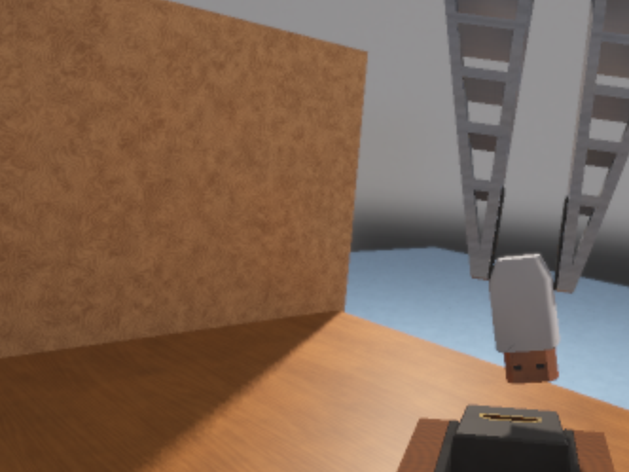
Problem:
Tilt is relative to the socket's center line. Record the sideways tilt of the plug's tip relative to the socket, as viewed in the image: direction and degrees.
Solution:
Right, 10°

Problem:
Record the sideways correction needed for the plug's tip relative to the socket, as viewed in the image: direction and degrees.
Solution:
Left, 10°

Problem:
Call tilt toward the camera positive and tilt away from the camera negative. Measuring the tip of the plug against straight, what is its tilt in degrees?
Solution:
-9°

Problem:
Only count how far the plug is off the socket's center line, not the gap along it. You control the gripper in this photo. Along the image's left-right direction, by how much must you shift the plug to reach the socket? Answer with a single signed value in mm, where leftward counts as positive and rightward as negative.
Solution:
+5 mm

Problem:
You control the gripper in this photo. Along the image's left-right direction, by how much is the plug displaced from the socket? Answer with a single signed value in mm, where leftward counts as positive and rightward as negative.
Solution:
-5 mm

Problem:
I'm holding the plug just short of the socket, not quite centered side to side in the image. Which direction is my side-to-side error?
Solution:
Rightward.
